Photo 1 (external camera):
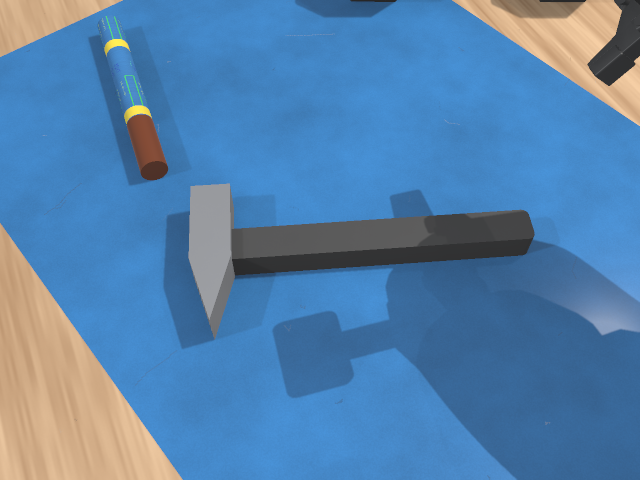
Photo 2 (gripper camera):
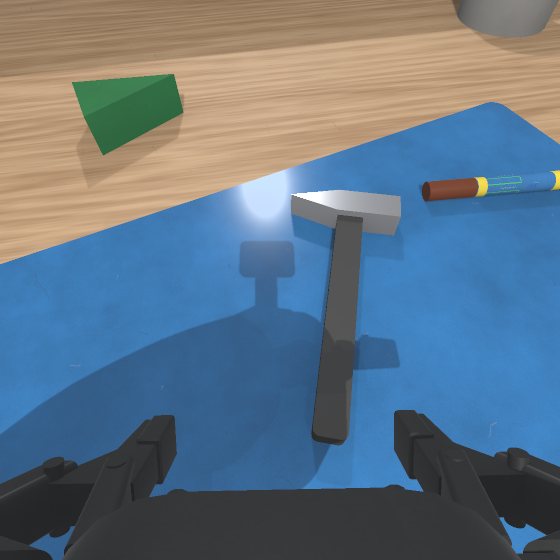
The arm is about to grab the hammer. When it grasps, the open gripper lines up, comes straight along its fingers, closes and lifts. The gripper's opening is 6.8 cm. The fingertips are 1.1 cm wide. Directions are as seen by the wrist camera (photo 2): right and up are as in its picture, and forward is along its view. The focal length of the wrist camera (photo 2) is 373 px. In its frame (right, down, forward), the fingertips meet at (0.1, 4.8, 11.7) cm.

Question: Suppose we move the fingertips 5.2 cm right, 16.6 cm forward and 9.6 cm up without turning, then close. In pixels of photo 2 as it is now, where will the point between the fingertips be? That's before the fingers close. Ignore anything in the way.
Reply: (350, 216)

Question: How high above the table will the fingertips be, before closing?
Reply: 1.9 cm

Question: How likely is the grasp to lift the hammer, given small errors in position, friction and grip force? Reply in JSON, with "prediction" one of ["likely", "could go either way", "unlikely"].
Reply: {"prediction": "unlikely"}
